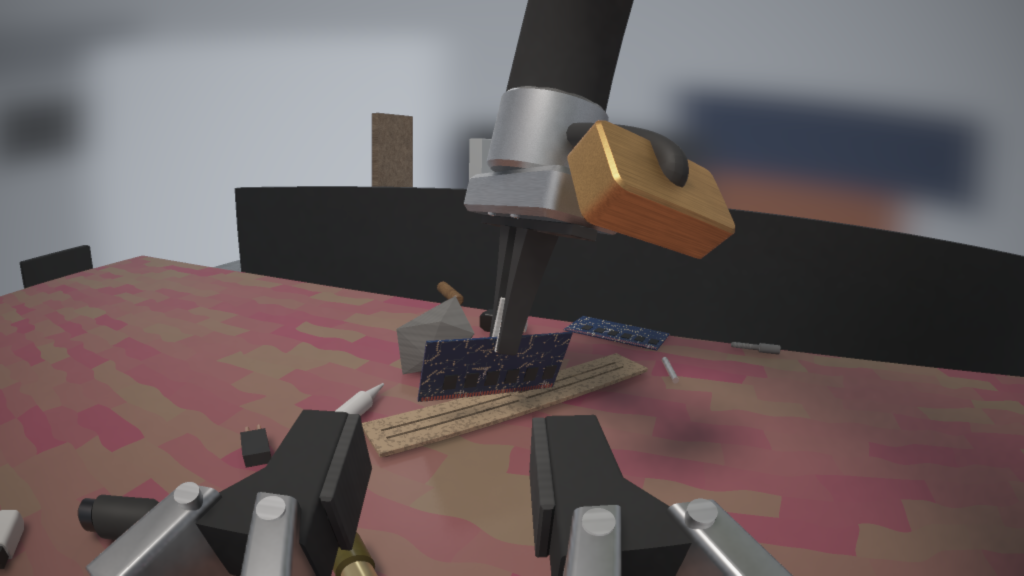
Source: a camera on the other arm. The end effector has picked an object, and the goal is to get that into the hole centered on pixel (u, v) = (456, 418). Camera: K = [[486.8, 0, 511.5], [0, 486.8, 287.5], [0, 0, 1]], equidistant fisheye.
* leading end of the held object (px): [488, 394]
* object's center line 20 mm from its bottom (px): [494, 371]
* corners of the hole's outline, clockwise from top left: [388, 436], [516, 400], [518, 401], [389, 438]
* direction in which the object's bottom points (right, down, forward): [-0.22, 0.84, 0.49]
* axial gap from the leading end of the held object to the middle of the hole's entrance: 11.6 mm
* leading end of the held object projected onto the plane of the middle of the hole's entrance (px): [488, 409]

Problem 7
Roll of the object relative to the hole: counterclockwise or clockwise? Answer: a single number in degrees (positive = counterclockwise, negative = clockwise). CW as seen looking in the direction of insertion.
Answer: -9

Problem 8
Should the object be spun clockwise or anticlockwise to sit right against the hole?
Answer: anticlockwise

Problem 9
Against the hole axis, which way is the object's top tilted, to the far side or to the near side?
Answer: near side

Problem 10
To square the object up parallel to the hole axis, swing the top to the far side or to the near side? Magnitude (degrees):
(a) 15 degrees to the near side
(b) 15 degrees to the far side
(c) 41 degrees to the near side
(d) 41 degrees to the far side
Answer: b

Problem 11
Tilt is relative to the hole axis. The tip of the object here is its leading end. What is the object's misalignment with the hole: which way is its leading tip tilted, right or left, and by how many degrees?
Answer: Left, 10 degrees

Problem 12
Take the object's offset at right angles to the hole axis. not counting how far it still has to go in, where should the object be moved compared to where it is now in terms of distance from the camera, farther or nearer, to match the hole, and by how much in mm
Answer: nearer, 11.8 mm

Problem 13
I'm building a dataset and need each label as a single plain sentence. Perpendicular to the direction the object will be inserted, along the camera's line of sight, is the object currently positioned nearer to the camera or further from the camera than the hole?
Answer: It is positioned further from the camera.
